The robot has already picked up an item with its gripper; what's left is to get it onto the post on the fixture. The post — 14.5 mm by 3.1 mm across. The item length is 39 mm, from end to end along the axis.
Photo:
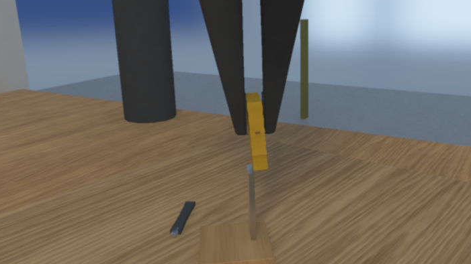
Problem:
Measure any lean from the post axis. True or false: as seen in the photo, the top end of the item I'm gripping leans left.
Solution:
True

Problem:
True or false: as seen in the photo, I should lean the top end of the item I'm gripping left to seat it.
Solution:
False

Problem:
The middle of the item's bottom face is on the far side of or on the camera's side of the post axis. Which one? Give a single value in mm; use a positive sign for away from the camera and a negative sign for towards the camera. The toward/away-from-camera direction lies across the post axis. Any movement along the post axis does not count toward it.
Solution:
1.8

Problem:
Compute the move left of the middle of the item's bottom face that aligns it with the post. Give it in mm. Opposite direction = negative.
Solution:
5.1

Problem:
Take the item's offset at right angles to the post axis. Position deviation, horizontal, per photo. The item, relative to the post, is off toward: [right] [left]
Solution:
Right

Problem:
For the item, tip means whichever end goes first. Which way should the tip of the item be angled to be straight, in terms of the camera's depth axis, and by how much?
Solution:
Toward the camera, 3°

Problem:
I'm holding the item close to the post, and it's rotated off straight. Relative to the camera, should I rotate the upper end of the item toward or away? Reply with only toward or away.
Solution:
away
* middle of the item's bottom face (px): [259, 163]
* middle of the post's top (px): [250, 169]
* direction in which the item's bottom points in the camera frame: [0.07, 0.94, 0.33]
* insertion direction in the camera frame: [0.01, 0.96, 0.28]
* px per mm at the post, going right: 1.8
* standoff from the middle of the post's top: 2.4 mm
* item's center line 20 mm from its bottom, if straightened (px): [258, 129]
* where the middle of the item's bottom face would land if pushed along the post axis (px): [259, 167]
